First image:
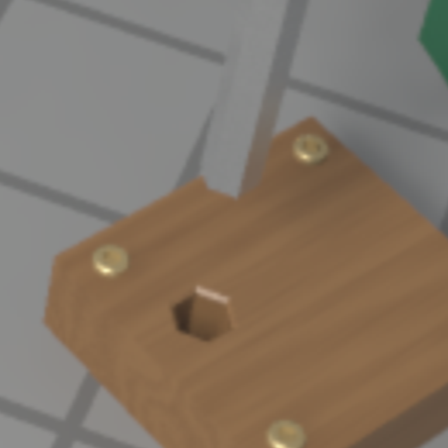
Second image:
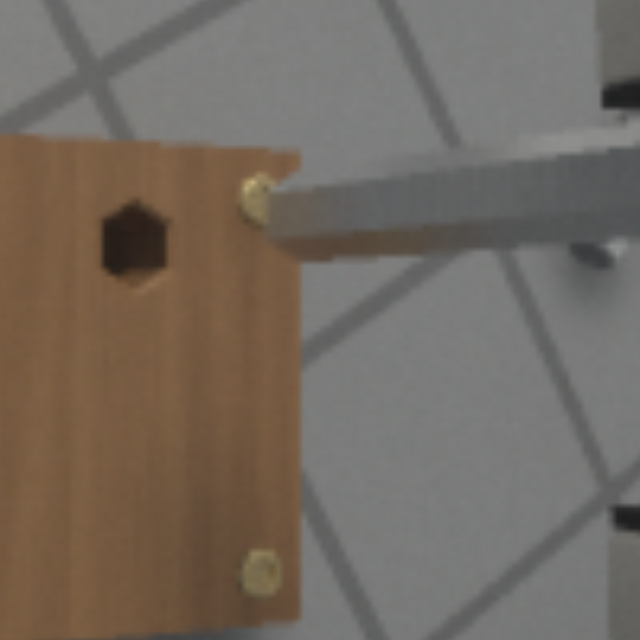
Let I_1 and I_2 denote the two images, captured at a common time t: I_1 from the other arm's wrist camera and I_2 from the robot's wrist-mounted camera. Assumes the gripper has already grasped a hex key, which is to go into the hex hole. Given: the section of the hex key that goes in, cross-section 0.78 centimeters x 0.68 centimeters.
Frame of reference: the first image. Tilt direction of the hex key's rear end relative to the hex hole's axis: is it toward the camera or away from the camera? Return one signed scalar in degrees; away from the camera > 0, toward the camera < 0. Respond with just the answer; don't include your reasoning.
0

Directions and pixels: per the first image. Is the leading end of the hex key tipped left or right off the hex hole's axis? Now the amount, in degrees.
0°
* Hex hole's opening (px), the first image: [203, 314]
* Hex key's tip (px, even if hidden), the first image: [229, 177]
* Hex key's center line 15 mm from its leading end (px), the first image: [250, 93]
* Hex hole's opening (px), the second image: [137, 247]
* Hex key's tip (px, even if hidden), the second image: [295, 217]
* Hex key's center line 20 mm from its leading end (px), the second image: [437, 202]
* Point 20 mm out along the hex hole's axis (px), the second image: [243, 236]
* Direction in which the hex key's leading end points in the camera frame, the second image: [-0.44, 0.01, 0.90]
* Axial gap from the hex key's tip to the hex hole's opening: 28.0 mm
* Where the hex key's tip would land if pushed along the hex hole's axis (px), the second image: [140, 234]
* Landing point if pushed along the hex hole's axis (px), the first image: [194, 316]

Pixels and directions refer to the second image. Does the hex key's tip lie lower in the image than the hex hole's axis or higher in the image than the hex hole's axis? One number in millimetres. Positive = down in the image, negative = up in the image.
-1.2

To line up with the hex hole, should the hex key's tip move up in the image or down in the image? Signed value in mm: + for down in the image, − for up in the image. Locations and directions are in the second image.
1.2
